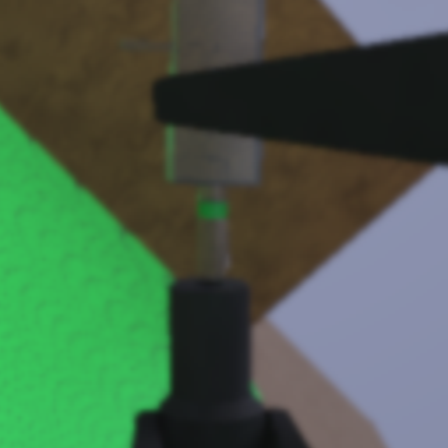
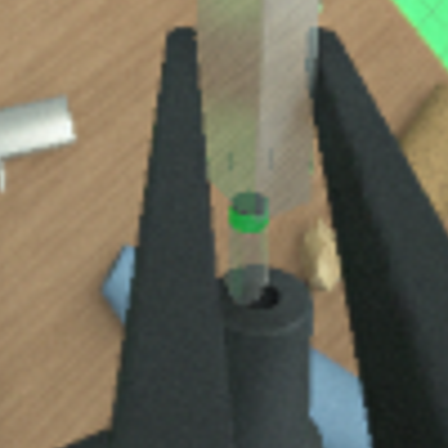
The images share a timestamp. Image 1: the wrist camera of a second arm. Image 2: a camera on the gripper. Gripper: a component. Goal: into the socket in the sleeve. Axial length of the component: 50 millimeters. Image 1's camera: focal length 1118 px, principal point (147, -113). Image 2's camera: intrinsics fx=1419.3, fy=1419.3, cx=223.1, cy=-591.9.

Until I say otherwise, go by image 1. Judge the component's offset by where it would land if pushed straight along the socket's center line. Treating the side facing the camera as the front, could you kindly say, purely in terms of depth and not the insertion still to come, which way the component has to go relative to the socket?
Toward the back
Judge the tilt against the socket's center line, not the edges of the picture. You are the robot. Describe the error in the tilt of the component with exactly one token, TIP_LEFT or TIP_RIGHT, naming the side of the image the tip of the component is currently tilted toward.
TIP_LEFT
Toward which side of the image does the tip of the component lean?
Left
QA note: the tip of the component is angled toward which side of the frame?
Left
